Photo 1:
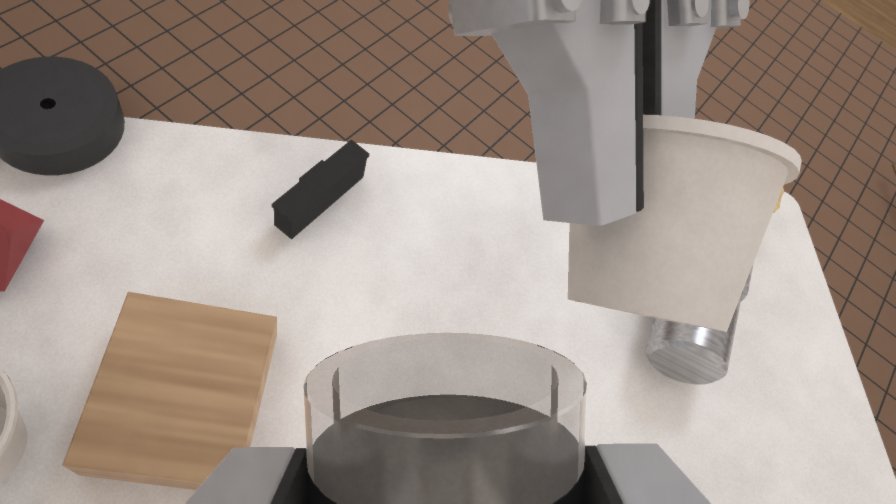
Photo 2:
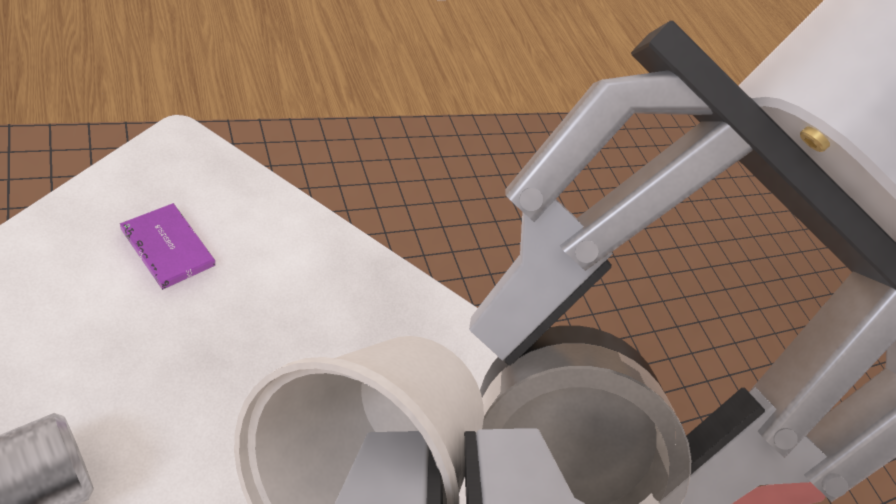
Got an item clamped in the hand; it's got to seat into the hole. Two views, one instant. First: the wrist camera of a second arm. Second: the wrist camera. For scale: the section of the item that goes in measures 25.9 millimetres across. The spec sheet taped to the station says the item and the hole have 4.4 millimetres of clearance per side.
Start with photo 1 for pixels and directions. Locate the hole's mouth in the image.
(445, 372)
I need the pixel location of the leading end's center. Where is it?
(644, 315)
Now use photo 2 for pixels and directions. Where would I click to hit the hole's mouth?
(579, 468)
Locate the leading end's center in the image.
(419, 401)
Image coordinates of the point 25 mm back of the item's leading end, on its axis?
(348, 471)
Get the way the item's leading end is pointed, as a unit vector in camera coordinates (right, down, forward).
[0.39, -0.21, 0.90]
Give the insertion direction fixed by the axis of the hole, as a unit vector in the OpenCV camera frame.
[0.10, -0.22, 0.97]
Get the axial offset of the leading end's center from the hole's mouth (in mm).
6 mm
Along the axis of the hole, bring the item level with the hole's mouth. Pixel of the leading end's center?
(423, 386)
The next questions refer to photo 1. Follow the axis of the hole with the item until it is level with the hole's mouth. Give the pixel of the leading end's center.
(642, 351)
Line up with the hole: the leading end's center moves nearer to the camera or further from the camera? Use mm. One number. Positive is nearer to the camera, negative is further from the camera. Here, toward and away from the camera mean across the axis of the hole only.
15
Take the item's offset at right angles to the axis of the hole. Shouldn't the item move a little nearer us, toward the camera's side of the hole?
Yes
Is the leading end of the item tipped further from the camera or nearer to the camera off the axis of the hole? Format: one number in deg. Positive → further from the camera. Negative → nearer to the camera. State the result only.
-14
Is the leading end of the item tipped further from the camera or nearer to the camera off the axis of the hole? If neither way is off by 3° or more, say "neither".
nearer
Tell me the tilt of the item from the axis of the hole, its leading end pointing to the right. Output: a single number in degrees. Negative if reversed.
-10
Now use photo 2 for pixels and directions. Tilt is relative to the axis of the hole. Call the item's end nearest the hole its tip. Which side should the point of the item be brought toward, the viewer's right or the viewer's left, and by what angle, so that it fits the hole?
The viewer's left, 17°
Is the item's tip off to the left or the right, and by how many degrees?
The right, 17°
